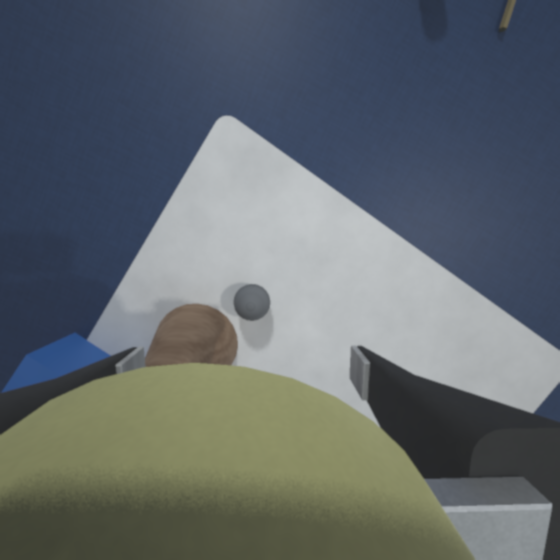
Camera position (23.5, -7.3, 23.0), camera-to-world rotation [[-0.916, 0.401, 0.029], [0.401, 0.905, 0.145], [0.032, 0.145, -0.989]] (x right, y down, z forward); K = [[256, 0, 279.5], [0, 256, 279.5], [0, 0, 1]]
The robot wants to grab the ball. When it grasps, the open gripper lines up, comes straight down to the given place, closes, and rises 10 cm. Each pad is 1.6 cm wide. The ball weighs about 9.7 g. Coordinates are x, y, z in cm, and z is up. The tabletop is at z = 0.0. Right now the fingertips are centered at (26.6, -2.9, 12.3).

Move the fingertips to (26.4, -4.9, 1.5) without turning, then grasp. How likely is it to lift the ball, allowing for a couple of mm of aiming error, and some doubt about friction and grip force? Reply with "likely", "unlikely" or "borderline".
borderline

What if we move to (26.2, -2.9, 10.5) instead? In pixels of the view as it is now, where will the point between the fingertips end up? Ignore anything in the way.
(258, 343)

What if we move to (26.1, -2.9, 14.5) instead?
(256, 386)

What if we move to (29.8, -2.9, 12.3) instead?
(183, 390)

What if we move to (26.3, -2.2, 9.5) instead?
(263, 348)

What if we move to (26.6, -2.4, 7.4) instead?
(258, 333)

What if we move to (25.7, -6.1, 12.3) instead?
(237, 288)

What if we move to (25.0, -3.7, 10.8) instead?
(273, 323)

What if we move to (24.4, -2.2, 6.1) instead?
(290, 316)
